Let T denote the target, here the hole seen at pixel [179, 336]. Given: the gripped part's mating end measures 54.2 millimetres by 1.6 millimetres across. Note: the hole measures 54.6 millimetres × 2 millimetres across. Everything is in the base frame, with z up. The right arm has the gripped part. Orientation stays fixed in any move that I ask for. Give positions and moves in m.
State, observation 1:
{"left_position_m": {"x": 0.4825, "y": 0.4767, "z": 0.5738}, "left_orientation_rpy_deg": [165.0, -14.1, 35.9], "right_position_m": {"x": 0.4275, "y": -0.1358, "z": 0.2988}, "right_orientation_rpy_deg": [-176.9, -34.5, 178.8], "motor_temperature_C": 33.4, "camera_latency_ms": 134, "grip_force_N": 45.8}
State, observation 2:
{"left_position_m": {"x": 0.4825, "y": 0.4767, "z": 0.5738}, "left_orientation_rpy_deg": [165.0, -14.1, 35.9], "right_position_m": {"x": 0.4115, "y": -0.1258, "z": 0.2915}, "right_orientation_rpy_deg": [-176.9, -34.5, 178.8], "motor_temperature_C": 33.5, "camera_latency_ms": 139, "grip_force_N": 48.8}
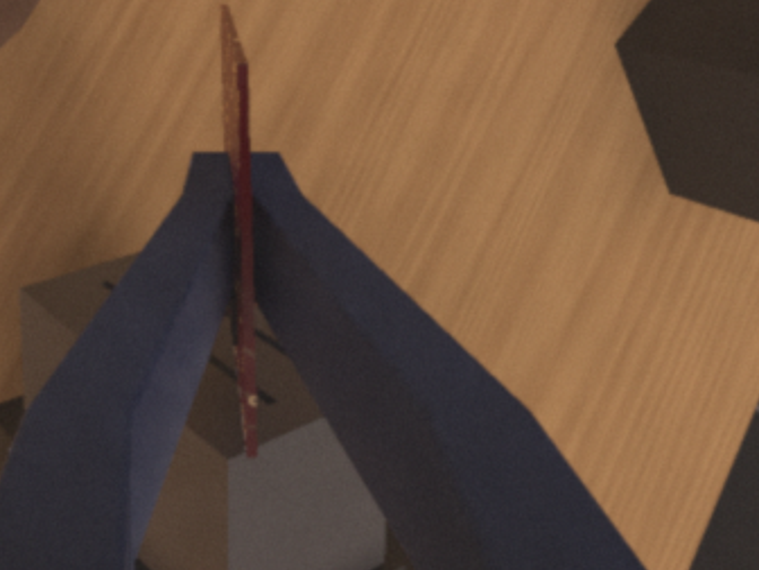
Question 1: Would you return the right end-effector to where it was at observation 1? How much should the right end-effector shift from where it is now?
{"x": 0.0160, "y": -0.0100, "z": 0.0073}
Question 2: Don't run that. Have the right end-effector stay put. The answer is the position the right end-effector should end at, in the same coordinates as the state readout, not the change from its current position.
{"x": 0.4115, "y": -0.1258, "z": 0.2915}
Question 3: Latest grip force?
48.8 N
